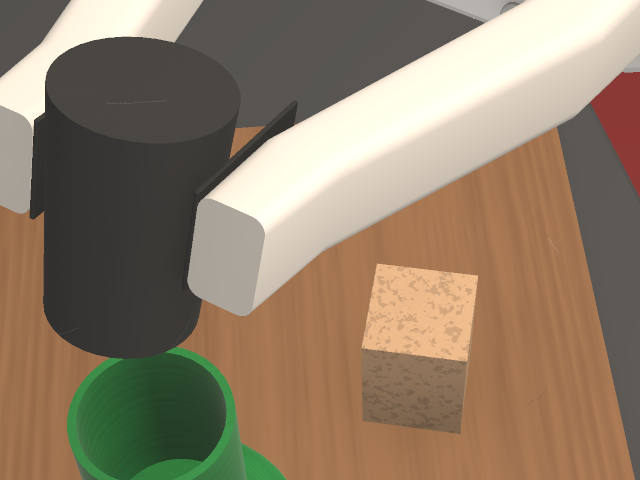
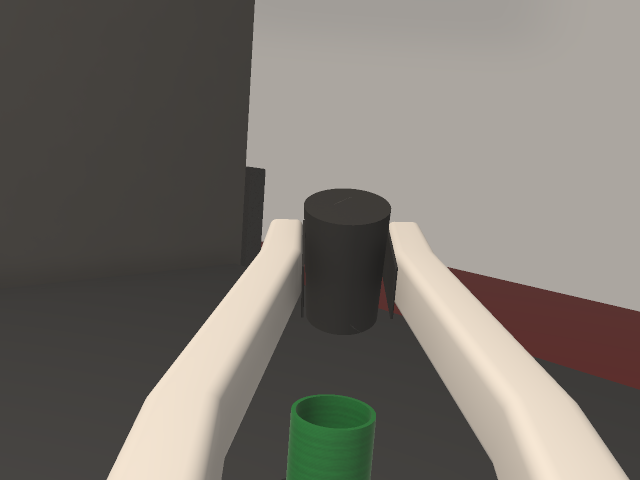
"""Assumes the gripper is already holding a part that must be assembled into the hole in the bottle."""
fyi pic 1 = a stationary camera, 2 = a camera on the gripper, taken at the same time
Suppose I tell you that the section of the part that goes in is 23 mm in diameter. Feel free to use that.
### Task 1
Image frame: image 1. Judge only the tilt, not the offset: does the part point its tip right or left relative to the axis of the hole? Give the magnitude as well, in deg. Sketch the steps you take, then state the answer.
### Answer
Tip at (122,305)
30 mm back along its center line: (139,128)
If it were straight, that would be at (87,168)
The difference has a component of 61.2 px right
At about 8.02 px/mm, that's 61.2 / 8.02 = 7.6 mm
Its rear end leans asin(7.6 / 30) = 15° that way, so its tip points left
=> left, 15°
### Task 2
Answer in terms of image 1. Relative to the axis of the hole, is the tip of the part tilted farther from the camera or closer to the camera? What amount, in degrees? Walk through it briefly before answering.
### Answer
Tip at (122,305)
30 mm back along its center line: (139,128)
If it were straight, that would be at (87,168)
The difference has a component of 35.3 px farther from the camera
At about 5.98 px/mm, that's 35.3 / 5.98 = 5.9 mm
Its rear end leans asin(5.9 / 30) = 11° that way, so its tip points closer to the camera
=> closer, 11°
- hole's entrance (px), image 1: (151,416)
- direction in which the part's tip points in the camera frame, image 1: [-0.16, 0.78, 0.61]
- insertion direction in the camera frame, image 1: [0.03, 0.60, 0.80]
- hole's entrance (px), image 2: (333,411)
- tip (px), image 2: (341,313)
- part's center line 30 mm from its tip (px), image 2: (346,225)
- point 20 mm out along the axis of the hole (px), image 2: (338,349)
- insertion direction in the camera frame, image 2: [-0.07, 0.98, 0.16]
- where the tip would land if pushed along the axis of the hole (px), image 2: (333,410)
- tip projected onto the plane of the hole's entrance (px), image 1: (150,417)
